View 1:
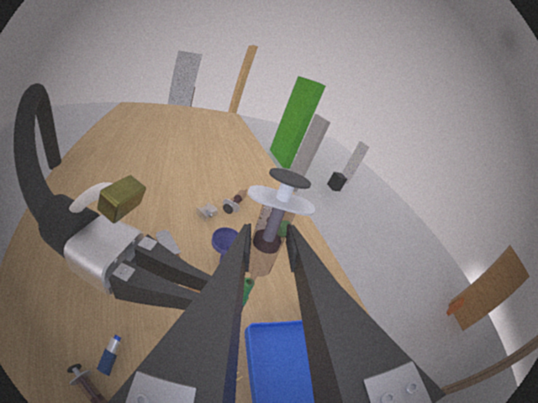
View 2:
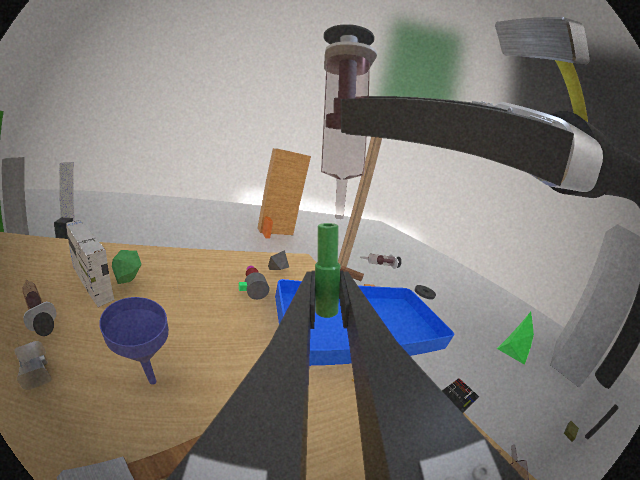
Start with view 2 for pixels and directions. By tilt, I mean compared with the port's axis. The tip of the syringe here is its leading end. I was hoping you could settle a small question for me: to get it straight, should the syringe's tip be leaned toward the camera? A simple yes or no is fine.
Yes

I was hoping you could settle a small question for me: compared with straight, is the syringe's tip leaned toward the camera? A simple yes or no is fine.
No

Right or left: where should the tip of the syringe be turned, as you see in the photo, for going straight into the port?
right

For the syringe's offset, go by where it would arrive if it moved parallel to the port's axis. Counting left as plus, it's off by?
-5.7 mm

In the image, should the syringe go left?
Yes

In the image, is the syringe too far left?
No
